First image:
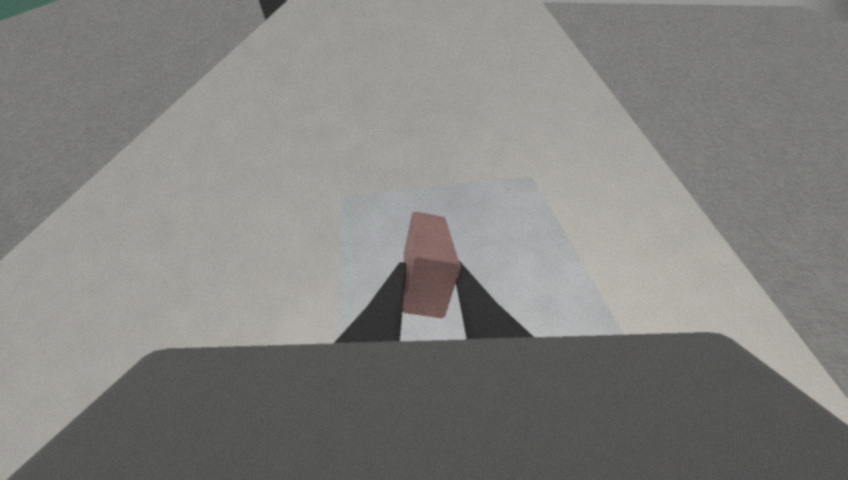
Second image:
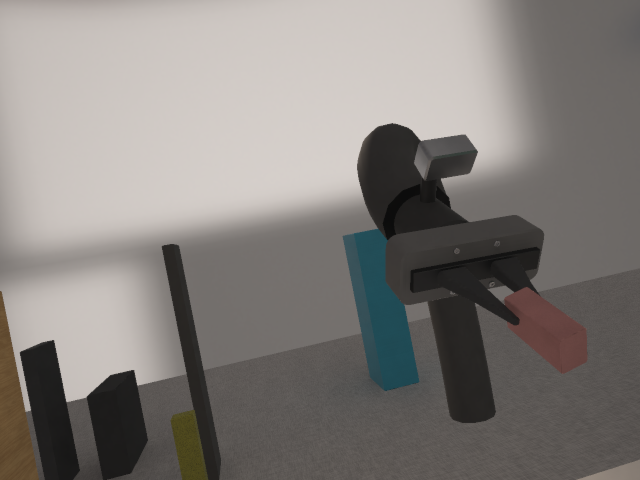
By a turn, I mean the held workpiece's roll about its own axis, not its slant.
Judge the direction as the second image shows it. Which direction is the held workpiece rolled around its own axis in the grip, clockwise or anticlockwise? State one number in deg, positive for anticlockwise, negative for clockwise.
+14
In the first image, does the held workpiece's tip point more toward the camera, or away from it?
away
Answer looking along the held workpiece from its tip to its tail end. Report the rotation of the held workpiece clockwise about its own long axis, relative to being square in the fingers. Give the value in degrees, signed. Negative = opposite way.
-14
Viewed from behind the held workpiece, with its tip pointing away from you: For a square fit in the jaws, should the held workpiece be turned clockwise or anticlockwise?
anticlockwise
